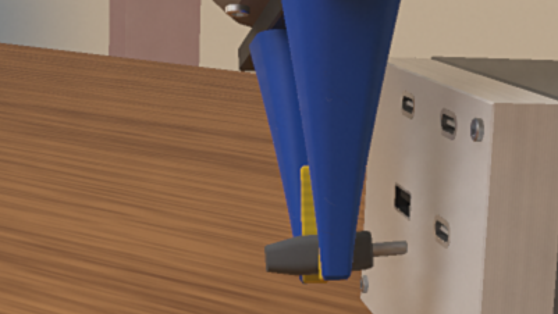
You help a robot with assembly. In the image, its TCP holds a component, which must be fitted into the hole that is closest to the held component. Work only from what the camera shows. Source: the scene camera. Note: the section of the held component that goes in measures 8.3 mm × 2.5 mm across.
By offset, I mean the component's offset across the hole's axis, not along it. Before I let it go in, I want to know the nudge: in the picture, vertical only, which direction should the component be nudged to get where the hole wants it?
Up
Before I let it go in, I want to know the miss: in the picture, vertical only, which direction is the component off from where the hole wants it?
Down
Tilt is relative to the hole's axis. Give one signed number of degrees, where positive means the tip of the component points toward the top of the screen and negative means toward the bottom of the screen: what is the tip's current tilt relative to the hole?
4
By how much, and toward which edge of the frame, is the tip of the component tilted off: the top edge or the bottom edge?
4° toward the top edge
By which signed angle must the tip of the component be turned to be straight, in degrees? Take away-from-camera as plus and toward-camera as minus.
+7°
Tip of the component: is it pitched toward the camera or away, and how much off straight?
Toward, 7°
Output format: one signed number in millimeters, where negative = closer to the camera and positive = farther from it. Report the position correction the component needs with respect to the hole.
-1.5
